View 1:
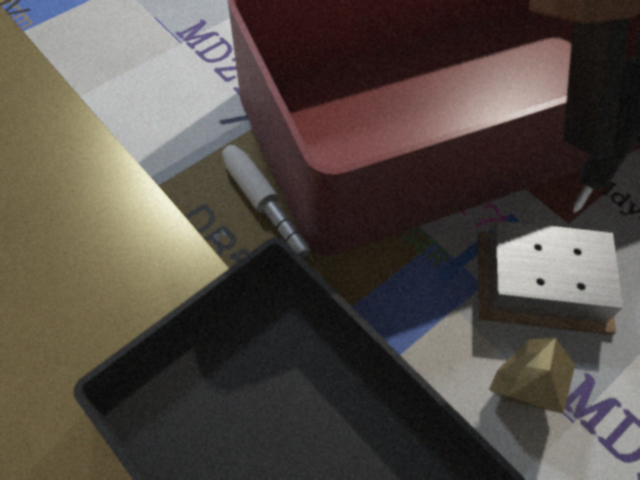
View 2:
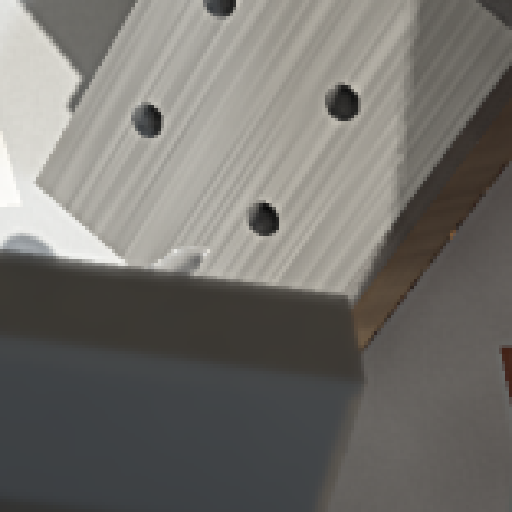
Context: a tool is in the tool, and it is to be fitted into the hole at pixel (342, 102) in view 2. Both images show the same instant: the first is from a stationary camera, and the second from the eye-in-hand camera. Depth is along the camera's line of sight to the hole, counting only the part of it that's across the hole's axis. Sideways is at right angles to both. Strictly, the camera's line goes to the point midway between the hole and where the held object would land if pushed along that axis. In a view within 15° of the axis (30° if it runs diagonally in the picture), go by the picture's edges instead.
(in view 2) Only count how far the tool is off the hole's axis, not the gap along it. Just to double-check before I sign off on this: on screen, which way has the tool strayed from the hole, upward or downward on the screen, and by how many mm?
Downward, 3.3 mm

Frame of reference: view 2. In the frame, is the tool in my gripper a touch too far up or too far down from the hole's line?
down

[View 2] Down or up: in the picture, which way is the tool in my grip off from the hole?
down

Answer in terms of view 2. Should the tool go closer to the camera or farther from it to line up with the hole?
Closer

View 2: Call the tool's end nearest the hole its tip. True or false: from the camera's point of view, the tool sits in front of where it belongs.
False
